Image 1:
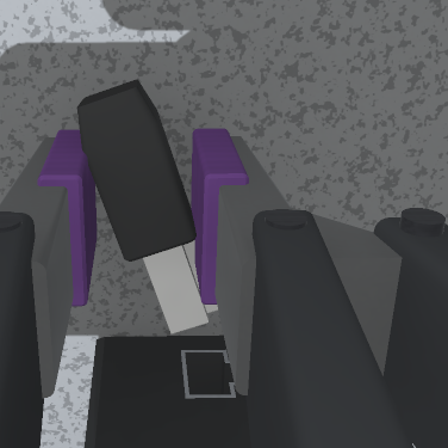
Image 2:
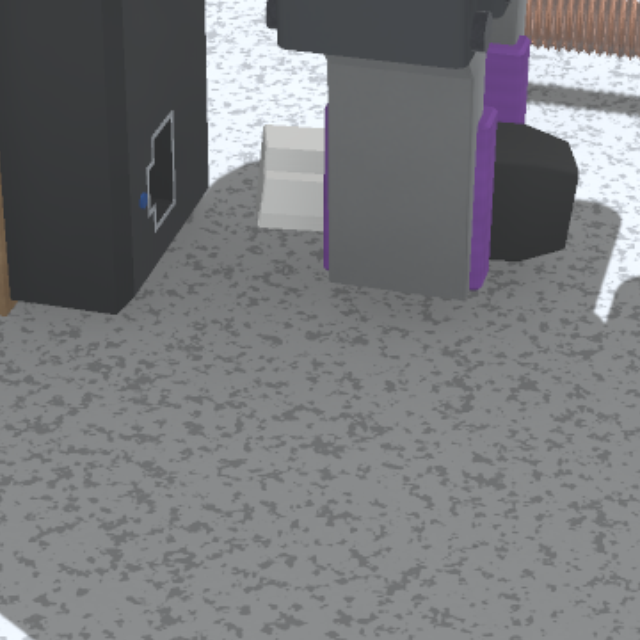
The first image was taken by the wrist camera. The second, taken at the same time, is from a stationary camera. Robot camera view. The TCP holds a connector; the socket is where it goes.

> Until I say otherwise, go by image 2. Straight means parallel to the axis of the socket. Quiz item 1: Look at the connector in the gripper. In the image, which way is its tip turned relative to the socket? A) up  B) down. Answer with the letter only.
B
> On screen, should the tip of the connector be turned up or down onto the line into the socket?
up
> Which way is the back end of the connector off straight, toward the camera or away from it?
Away from the camera, by 19°.
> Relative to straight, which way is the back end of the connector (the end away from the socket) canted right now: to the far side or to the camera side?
Far side
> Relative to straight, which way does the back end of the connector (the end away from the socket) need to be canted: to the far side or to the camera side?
Camera side
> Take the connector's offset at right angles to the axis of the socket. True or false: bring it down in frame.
True
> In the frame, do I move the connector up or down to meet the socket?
down
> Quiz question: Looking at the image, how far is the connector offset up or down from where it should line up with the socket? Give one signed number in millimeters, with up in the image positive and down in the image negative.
+1 mm
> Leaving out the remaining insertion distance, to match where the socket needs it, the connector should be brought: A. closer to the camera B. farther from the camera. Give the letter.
A
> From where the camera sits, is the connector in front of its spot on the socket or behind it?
behind
